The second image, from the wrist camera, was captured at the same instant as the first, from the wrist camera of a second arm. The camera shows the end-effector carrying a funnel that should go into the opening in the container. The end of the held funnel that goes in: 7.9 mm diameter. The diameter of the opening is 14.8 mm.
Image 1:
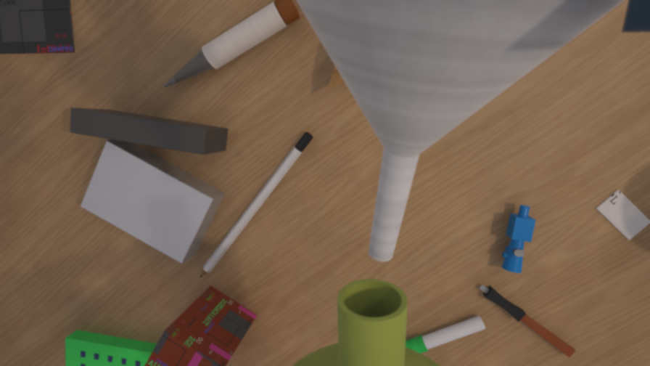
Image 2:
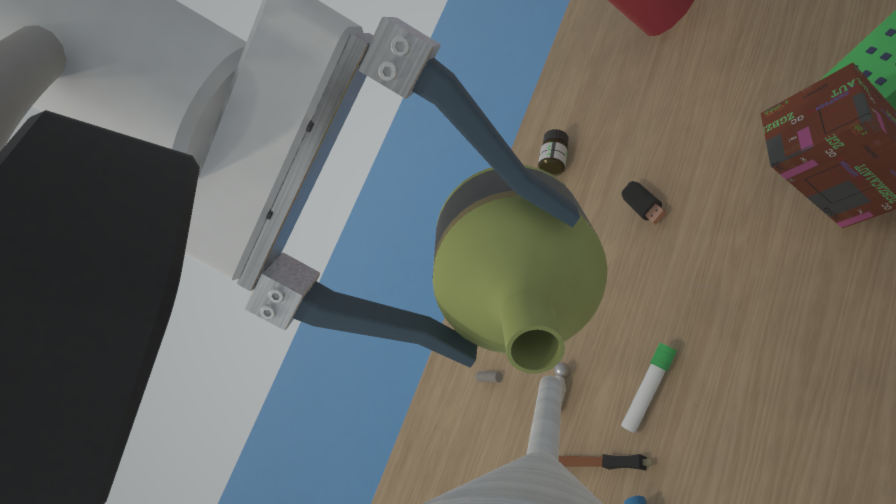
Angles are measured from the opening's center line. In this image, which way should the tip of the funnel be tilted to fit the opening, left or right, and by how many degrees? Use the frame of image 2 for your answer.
Left, 13 degrees
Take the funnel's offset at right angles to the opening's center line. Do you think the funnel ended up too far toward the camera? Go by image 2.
No
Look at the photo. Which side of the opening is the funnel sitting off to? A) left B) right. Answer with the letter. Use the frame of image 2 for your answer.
B
